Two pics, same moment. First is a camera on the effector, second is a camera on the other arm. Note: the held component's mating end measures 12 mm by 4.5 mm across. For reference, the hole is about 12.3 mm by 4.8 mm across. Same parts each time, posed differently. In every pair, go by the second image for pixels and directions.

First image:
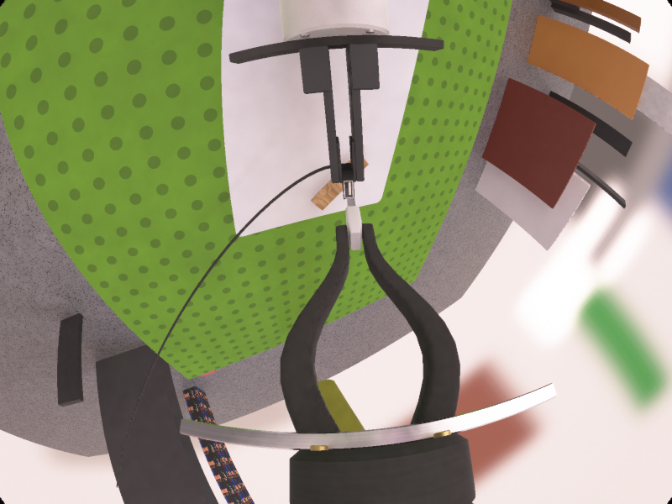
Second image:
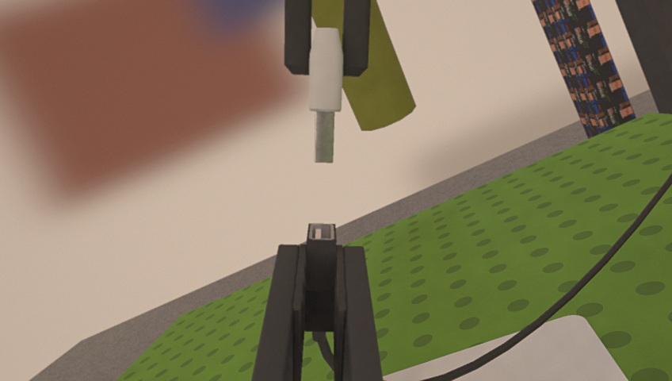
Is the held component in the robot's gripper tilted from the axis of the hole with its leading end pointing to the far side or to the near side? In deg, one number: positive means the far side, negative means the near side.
0

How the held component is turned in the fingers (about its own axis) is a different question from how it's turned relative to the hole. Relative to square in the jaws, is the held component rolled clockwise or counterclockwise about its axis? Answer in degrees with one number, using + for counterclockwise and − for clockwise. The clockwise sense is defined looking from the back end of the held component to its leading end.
0

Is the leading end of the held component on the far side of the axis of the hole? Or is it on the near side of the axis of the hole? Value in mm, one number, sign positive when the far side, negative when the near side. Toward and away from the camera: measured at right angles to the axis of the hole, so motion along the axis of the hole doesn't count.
-0.1

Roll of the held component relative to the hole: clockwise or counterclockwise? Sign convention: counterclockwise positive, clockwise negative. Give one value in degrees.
0
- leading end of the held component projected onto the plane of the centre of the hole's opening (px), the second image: (321, 231)
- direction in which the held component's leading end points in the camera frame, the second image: [-0.03, 0.98, 0.20]

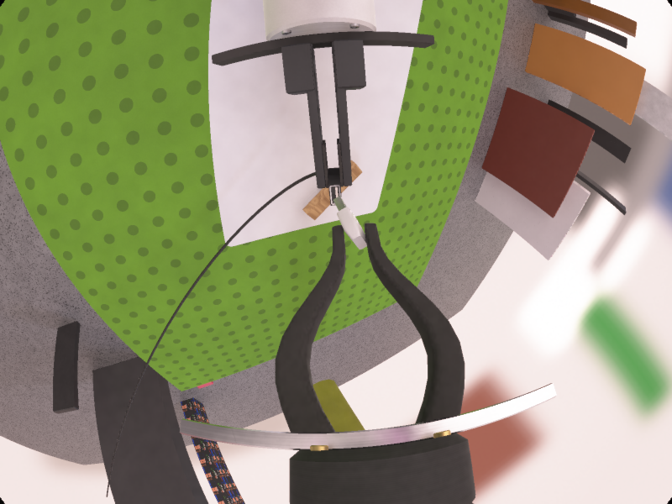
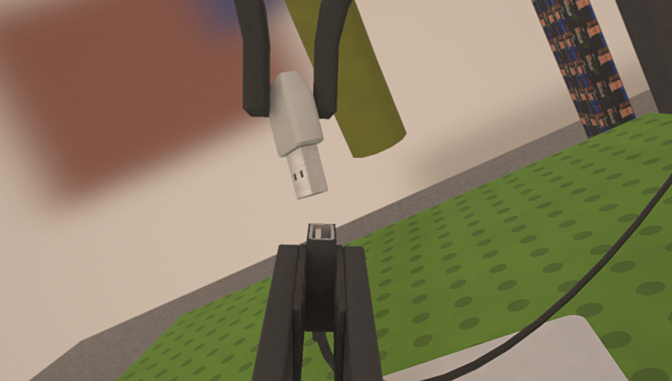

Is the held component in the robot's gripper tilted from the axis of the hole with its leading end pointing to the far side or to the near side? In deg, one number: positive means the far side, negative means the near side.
-13

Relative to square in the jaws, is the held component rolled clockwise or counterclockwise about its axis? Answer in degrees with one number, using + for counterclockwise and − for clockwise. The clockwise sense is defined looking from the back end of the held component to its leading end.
21

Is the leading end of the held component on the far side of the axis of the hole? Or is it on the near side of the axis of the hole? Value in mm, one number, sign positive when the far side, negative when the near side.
0.2

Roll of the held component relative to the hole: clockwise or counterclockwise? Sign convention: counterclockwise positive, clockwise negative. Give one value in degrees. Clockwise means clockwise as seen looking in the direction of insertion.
23
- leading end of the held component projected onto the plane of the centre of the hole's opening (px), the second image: (311, 230)
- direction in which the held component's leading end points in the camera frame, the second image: [0.25, 0.97, -0.02]
